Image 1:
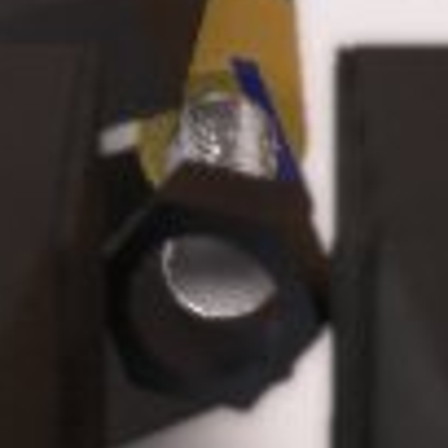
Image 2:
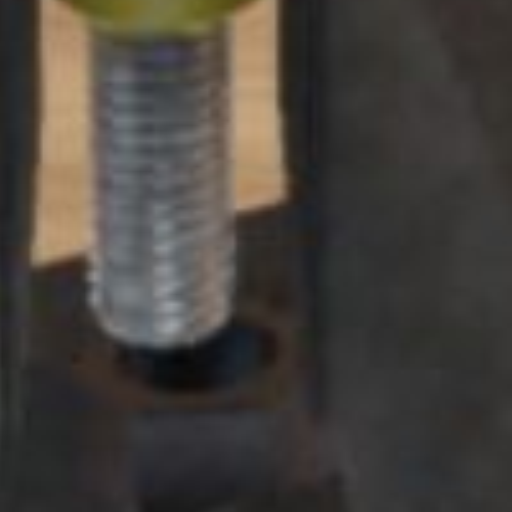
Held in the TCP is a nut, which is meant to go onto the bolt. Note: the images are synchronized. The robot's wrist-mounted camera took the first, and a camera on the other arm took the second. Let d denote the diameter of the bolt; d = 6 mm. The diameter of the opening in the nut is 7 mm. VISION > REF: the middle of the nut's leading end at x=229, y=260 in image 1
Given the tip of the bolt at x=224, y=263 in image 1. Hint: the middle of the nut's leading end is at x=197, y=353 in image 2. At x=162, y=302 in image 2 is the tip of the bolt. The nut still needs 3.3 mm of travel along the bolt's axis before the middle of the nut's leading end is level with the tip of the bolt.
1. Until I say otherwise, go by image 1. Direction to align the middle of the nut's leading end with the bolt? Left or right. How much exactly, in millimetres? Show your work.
Leading end at x=229, y=260, bolt at x=224, y=263
Gap along the axis ≈ 3.3 mm
Pushed straight on, it lands at x=228, y=232
Its miss has a component of 5.1 px right
Scale that way ≈ 20.79 px/mm
Offset = 5.1 / 20.79 = 0.2 mm
Answer: left, 0.2 mm
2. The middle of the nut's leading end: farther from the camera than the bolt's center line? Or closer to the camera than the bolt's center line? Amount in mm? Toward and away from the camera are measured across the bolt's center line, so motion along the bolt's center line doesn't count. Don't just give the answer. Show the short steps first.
Image 1: leading end at x=229, y=260, bolt at x=224, y=263
Image 2: leading end at x=197, y=353, bolt at x=162, y=302
Let g be the gap along the axis, d the offset away from image 1's camera, and s the offset to the right in image 1
s ≈ 0.2 mm
In image 1 it looks -0.1 mm out along the axis: 0.42 g + 0.91 d = -0.1
In image 2 it looks 2.1 mm out along the axis: 0.79 g + 0.21 d - 0.58 s = 2.1
Solving: g = 3.2 mm, d = -1.6 mm
Answer: closer, 1.6 mm
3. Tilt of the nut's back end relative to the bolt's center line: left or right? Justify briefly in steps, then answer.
Leading end at x=229, y=260
10 mm back along its center line: x=178, y=358
If it were straight, that would be at x=230, y=358
The difference has a component of 51.5 px left
At about 23.23 px/mm, that's 51.5 / 23.23 = 2.2 mm
Its back end leans asin(2.2 / 10) = 13° that way, so its leading end points right
Answer: left
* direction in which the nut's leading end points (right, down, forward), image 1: [0.19, -0.31, 0.93]
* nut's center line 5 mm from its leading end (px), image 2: x=206, y=463
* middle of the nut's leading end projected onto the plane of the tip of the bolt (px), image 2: x=197, y=289
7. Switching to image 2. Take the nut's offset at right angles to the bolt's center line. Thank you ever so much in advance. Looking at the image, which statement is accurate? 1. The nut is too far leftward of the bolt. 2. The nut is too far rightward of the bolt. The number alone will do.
2
